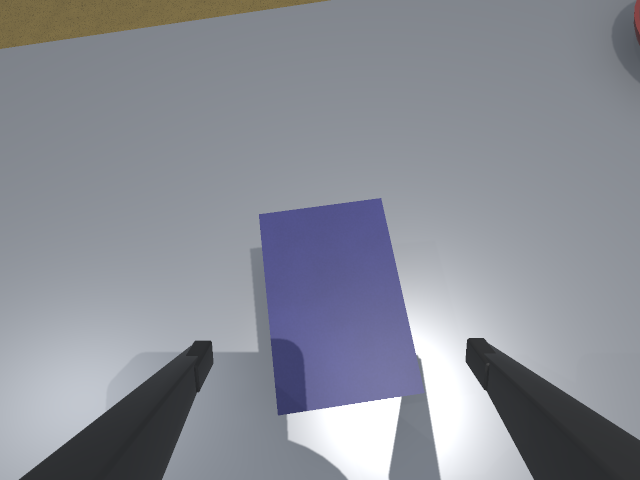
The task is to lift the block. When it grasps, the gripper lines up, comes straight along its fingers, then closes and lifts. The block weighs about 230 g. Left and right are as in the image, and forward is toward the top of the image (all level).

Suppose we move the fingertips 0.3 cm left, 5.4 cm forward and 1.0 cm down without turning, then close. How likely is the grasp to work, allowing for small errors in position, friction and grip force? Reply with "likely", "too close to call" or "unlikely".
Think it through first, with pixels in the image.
Open fingertips: (225, 225) and (435, 223)
Their height above the table: 5.7 cm
Way in: clear.
The fingers overlap it by 0.5 cm from their tips.
Width at the pads: 5.4 cm
Once gripped, the pads press on it about 10° from head-on.
Weight: about 230 g
Center of mass: (333, 311)
The pads can hold that.
Answer: likely
